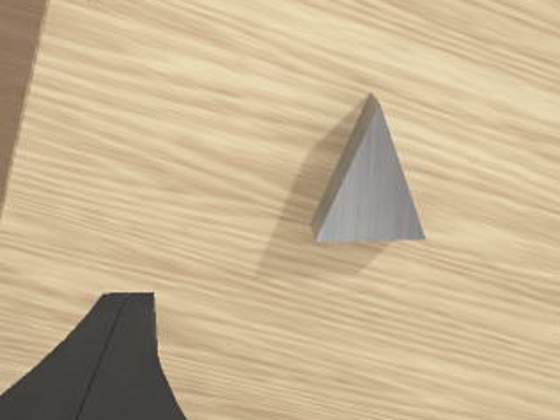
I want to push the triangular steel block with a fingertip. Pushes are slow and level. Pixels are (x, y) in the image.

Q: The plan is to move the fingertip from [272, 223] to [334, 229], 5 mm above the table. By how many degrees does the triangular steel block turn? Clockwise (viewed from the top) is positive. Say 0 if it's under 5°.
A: -22
